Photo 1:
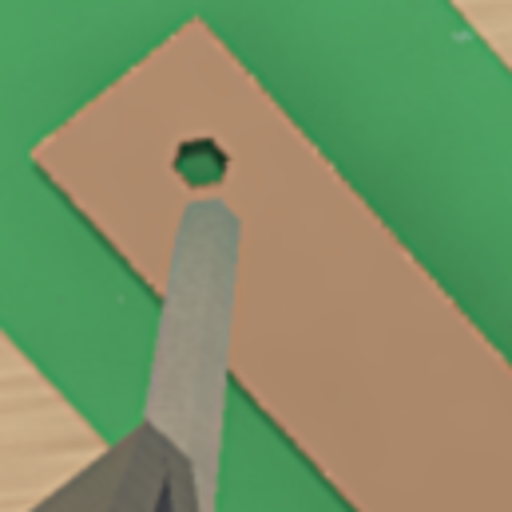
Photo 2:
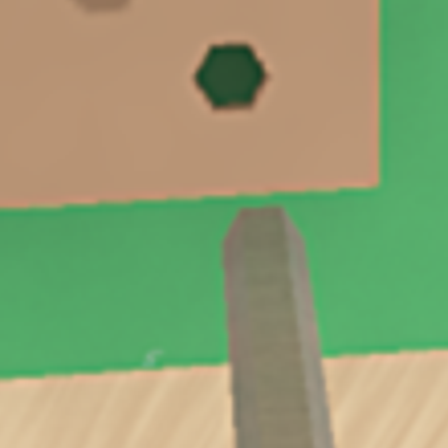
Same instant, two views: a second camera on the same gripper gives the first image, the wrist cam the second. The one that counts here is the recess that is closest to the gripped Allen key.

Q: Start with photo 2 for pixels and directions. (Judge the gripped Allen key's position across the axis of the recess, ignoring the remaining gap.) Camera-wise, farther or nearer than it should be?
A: Farther
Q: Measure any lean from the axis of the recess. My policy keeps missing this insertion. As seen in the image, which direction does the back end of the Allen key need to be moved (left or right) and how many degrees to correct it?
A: Right, 3 degrees
